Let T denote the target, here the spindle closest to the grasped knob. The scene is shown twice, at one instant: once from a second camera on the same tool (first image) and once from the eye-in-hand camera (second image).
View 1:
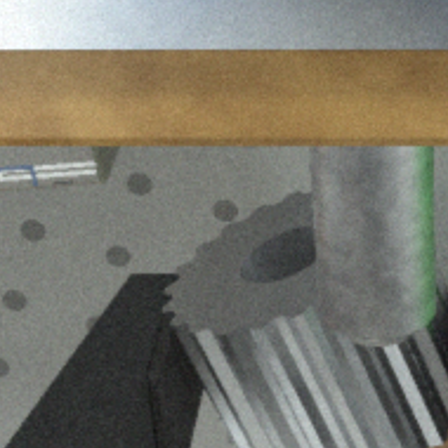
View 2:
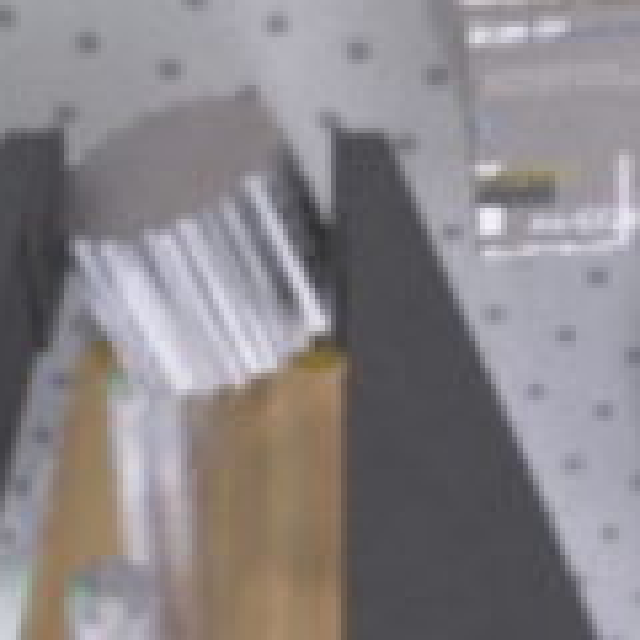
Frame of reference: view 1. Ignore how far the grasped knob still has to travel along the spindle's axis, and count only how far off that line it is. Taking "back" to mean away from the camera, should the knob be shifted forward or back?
back
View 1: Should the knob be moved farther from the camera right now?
Yes
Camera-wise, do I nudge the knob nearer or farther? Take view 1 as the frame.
farther
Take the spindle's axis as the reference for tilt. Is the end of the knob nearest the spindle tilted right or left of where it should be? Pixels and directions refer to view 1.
left
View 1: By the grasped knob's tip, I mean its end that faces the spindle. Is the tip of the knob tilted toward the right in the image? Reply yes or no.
no
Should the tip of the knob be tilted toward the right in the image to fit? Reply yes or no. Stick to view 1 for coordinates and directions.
yes
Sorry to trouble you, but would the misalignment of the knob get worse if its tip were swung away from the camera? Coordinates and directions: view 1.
Yes
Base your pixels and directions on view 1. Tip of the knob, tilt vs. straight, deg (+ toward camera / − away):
-2°
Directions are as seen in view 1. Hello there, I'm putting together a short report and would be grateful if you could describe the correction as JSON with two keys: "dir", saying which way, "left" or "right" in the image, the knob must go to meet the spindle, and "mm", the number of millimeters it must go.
{"dir": "right", "mm": 10.2}
